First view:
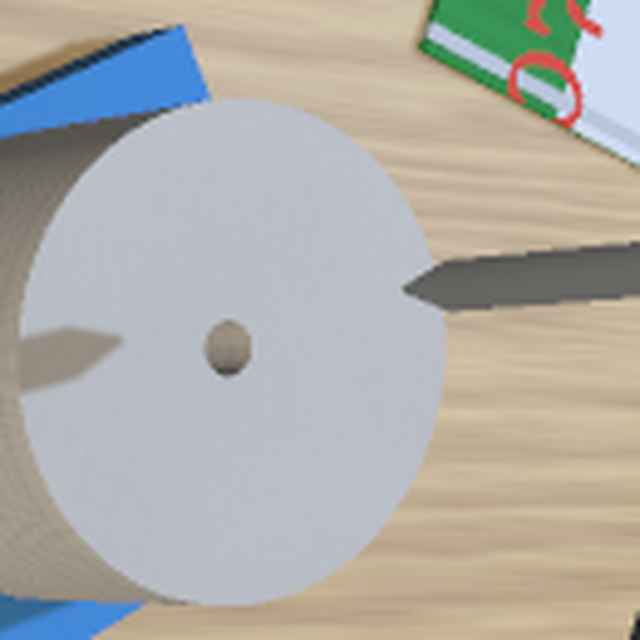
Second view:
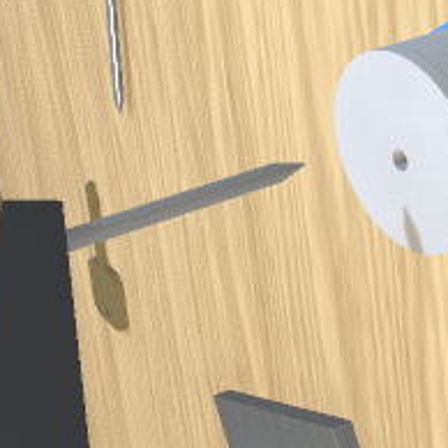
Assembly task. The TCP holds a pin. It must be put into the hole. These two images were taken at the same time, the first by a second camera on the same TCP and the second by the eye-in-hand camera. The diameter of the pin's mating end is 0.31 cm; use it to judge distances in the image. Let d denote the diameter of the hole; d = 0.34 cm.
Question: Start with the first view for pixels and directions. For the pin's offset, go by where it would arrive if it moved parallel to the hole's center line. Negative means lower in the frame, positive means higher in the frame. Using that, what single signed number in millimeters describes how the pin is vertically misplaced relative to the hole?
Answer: +2.7 mm
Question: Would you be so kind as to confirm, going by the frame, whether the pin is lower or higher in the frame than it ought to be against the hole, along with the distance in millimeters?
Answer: Higher, 2.7 mm
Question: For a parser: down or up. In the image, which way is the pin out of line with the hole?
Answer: up
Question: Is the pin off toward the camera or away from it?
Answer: away
